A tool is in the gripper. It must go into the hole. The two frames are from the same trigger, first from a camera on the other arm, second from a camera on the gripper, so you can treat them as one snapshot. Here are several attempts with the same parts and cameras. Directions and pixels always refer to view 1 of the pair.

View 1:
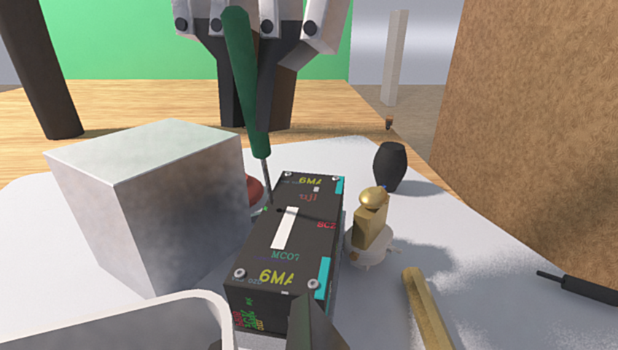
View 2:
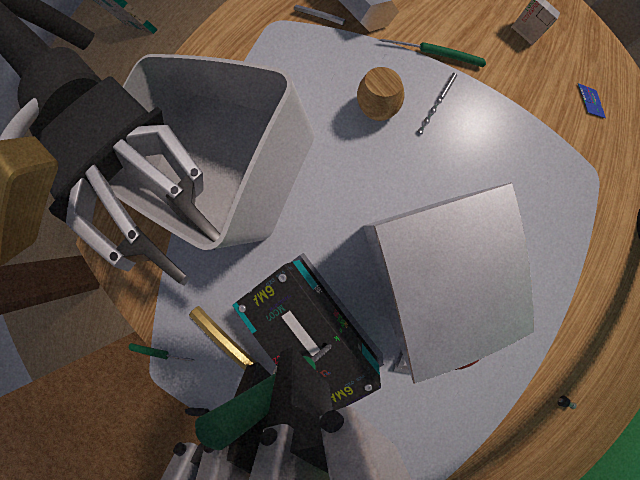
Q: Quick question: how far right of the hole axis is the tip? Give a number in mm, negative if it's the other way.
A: -3.9
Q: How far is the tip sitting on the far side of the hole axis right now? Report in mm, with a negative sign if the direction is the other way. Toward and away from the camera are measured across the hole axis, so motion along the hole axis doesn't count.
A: 2.2

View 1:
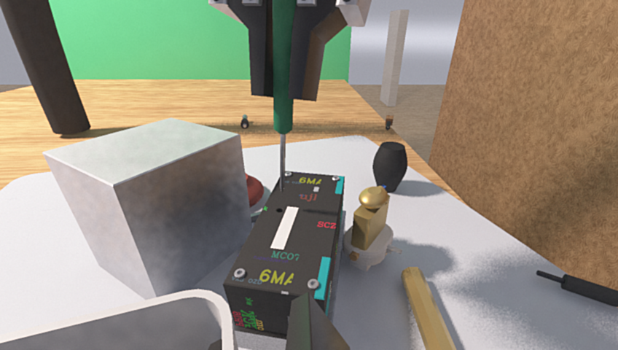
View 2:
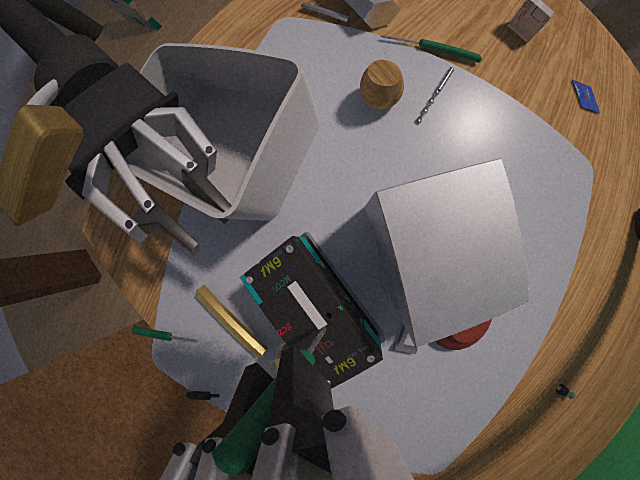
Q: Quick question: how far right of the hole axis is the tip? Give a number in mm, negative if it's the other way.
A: 2.2
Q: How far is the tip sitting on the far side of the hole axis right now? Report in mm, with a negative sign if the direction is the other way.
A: 1.6

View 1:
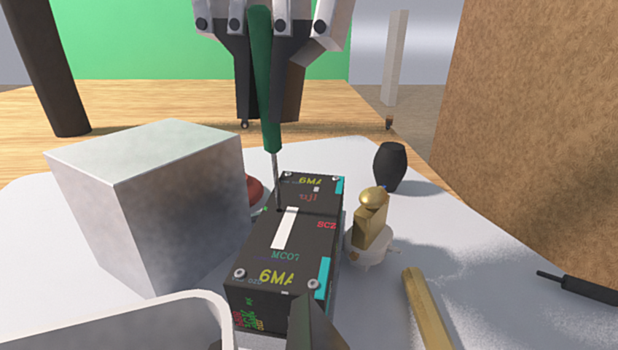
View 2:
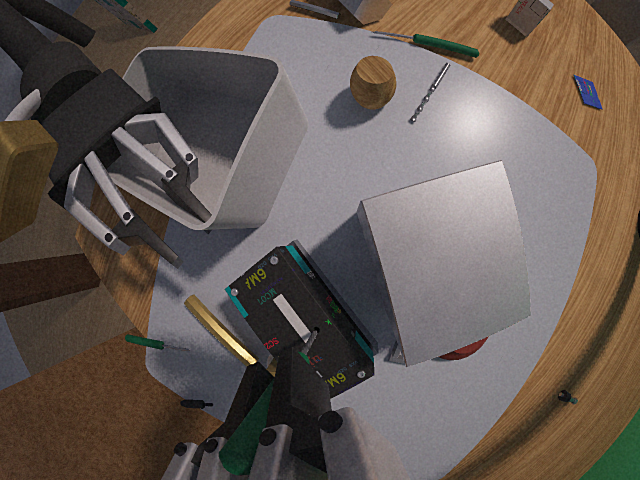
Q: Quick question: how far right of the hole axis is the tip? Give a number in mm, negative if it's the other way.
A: -0.2
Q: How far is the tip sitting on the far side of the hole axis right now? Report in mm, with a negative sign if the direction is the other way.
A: 0.1

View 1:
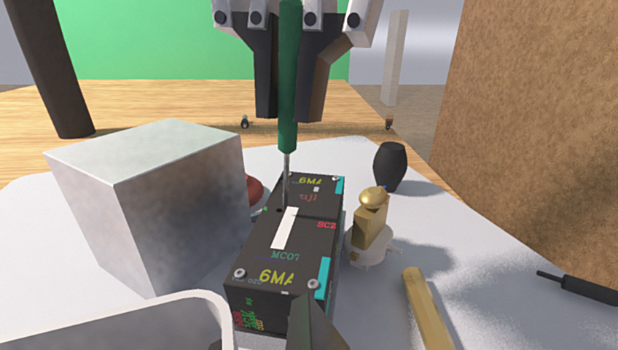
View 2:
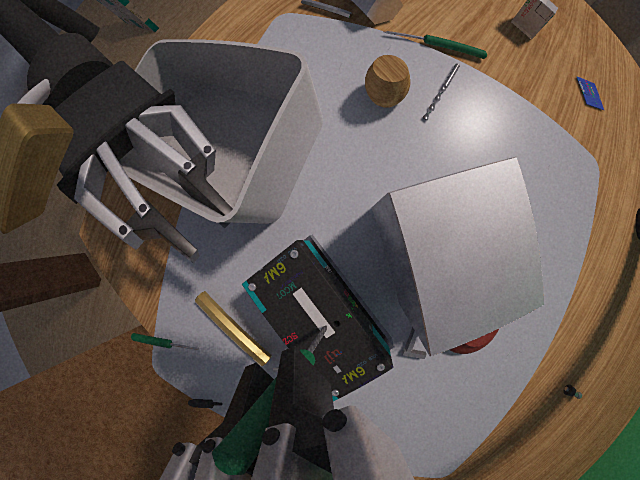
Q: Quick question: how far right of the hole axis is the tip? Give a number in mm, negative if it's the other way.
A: 2.9
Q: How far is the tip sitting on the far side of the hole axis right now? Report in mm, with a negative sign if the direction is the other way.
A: -4.2

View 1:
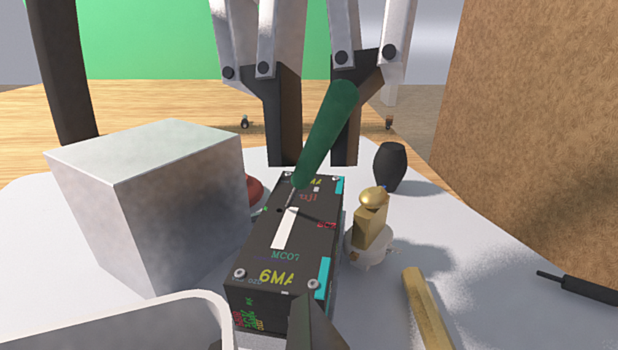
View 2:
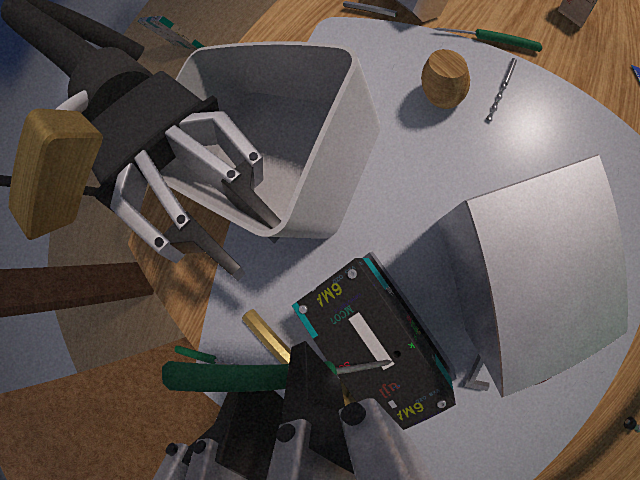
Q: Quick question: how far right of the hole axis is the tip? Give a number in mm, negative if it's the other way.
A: 3.9
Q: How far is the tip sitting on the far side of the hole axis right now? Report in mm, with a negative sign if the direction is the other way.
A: 0.6
